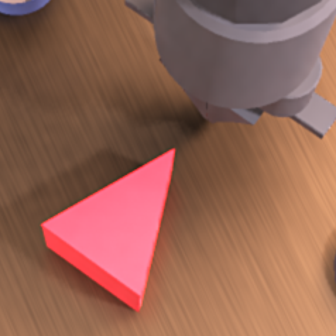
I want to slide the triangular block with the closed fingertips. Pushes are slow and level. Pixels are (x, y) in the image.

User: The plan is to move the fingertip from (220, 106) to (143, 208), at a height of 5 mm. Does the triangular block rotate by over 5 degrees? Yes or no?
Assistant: No
